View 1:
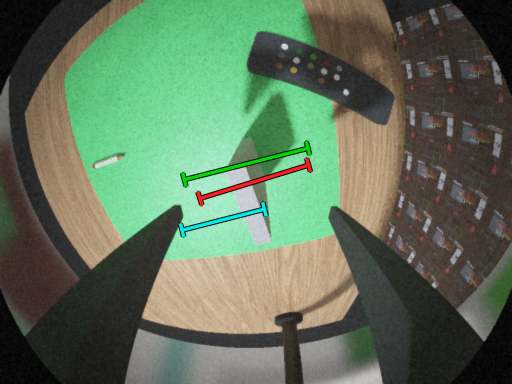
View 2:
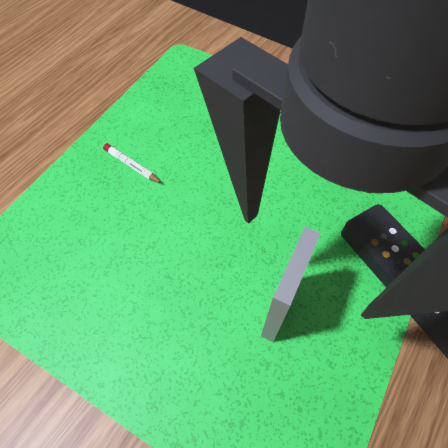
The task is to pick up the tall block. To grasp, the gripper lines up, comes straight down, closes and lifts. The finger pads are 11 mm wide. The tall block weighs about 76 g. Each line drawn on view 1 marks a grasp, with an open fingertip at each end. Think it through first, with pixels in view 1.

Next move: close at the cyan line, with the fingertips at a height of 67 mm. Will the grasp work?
Open fingertips: [182, 230] and [264, 209]
Way in: a finger hits the tall block at [264, 237].
Answer: No.
